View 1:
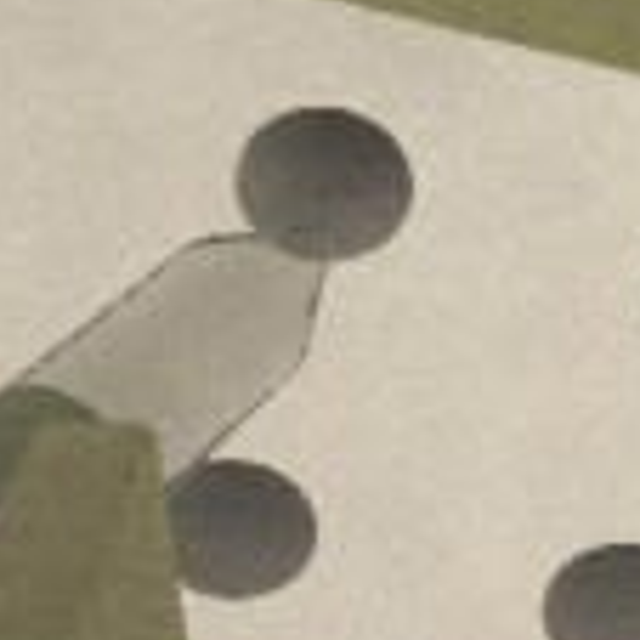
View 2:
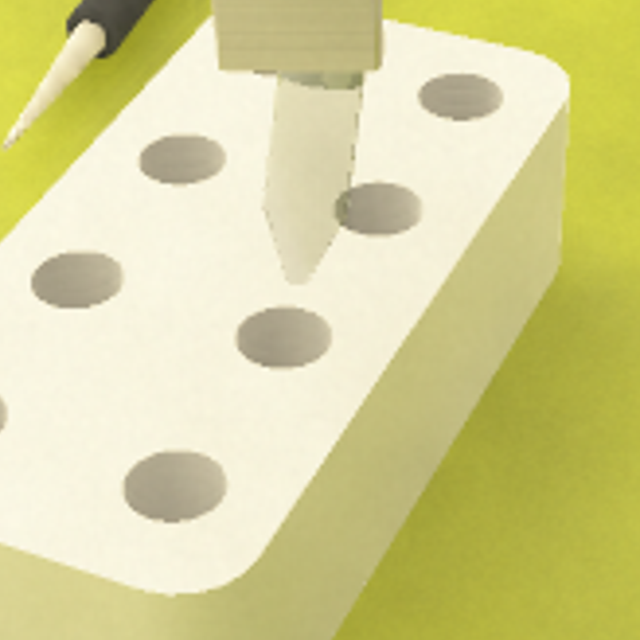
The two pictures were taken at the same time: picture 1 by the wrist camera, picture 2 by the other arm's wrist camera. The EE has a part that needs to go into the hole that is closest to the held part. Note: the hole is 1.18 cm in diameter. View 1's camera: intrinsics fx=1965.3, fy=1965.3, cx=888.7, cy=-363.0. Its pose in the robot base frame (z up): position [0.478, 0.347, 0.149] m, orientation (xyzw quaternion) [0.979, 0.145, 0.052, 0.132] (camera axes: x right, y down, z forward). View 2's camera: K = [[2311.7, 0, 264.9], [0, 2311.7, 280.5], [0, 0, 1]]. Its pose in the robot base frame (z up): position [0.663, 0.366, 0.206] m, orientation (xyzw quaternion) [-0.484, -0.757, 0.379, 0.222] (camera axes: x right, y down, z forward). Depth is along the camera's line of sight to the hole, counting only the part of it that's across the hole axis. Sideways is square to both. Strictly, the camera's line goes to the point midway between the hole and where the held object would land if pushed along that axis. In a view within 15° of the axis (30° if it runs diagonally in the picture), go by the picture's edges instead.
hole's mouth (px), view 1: [324, 185]
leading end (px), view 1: [315, 243]
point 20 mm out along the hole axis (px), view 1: [249, 375]
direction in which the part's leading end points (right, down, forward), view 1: [0.26, -0.17, 0.95]
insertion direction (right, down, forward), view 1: [-0.06, -0.27, 0.96]
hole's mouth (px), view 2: [283, 337]
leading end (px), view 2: [296, 281]
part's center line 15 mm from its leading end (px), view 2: [311, 159]
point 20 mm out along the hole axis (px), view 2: [279, 202]
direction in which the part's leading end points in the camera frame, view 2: [-0.11, 0.93, 0.34]
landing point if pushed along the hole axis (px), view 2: [298, 347]
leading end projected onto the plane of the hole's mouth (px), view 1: [348, 158]
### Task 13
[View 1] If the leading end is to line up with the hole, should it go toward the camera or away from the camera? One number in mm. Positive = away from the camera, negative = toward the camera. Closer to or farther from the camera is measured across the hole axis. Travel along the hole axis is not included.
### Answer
2.5
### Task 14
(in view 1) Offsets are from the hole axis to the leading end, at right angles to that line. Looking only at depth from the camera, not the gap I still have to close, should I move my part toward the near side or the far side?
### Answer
Toward the far side.
